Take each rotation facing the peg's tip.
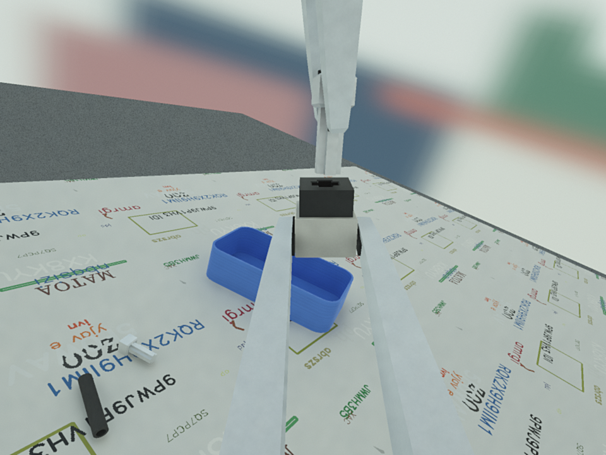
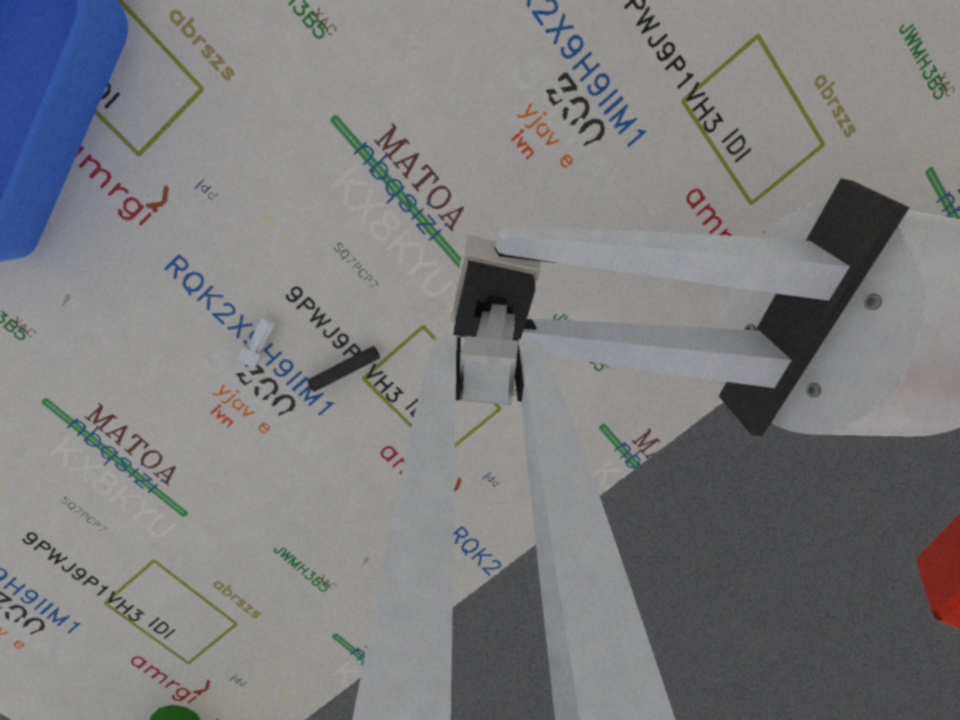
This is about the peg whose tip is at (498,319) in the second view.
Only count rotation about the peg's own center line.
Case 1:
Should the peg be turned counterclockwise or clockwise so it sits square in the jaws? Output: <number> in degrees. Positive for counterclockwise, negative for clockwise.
0
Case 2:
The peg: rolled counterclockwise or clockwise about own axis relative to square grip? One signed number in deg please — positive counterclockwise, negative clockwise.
0
